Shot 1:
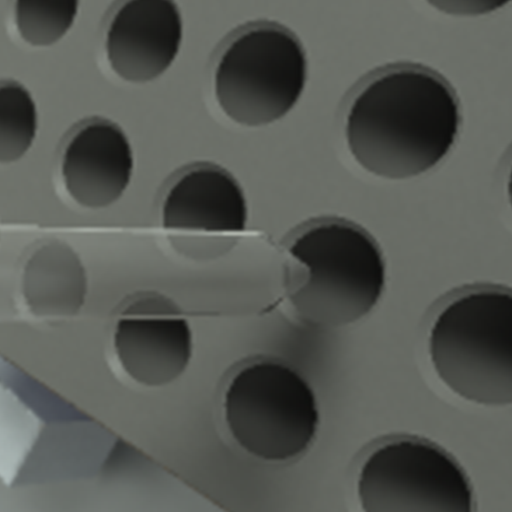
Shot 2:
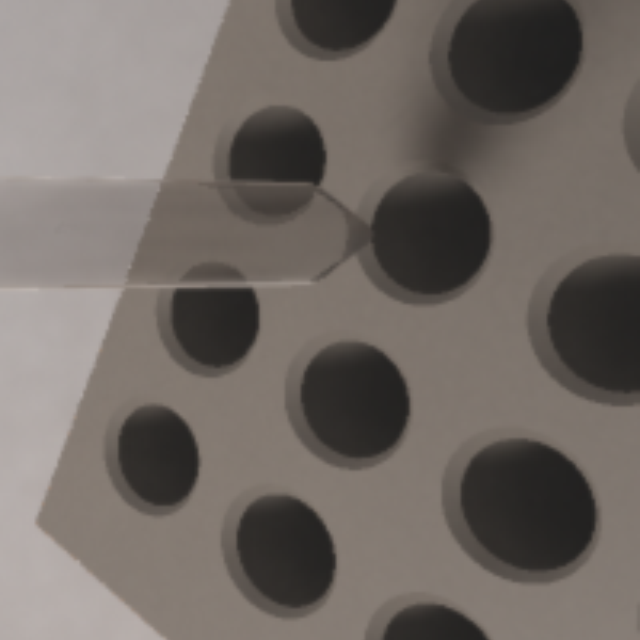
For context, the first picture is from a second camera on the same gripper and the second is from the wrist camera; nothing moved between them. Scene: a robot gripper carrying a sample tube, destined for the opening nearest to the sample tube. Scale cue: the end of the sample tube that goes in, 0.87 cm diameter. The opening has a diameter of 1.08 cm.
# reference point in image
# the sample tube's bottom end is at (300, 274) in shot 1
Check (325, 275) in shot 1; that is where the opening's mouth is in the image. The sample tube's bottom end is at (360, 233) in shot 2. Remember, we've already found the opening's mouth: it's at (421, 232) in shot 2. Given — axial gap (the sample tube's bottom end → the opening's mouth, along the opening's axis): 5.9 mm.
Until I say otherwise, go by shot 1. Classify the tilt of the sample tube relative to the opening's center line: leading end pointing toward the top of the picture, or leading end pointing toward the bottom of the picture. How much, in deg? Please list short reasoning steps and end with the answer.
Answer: Leading end at (300, 274)
30 mm back along its center line: (86, 274)
If it were straight, that would be at (97, 275)
The difference has a component of 1.7 px toward the top of the picture
At about 10.68 px/mm, that's 1.7 / 10.68 = 0.2 mm
Its back end leans asin(0.2 / 30) = 0° that way
So: 0°

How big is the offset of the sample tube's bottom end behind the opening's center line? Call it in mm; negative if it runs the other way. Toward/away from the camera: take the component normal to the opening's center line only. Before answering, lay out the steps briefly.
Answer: Shot 1: leading end at (300, 274), opening at (325, 275)
Shot 2: leading end at (360, 233), opening at (421, 232)
Let g be the gap along the axis, d the offset away from shot 1's camera, and s the offset downward in shot 1
s ≈ -0.1 mm
In shot 1 it looks 2.2 mm out along the axis: 0.53 g + 0.85 d = 2.2
In shot 2 it looks 4.4 mm out along the axis: 0.58 g - 0.81 d + 0.01 s = 4.4
Solving: g = 6.0 mm, d = -1.1 mm
So: -1.1

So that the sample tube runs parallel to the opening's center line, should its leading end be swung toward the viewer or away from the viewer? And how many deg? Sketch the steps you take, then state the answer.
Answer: If it were straight, the sample tube would be seen about 33° from end-on
It's seen about 35° from end-on
Its back end leans 35 - 33 = 2° away from the viewer, so its leading end points toward the viewer
So: 2° away

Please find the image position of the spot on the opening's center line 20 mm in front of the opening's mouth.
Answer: (200, 276)

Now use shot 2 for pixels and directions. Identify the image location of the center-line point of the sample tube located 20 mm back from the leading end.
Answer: (194, 233)

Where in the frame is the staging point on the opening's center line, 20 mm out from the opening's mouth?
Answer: (251, 231)

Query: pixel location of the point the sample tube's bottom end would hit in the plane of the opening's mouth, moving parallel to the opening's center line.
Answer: (408, 234)

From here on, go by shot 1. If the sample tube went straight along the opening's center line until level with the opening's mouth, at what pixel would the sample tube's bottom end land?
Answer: (336, 274)

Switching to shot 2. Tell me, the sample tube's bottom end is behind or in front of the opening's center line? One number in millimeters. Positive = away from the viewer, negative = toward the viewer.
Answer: +1.1

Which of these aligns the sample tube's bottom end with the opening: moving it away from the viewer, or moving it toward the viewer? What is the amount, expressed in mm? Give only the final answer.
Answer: 1.1 mm toward
